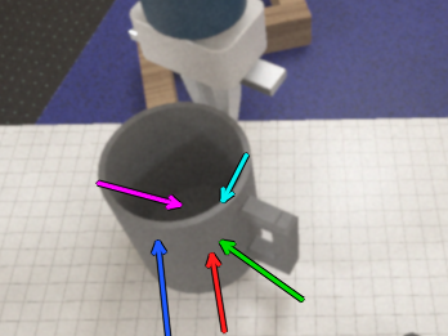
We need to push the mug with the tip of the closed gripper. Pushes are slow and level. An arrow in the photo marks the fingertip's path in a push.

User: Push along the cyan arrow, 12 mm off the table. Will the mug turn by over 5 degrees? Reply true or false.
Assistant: false
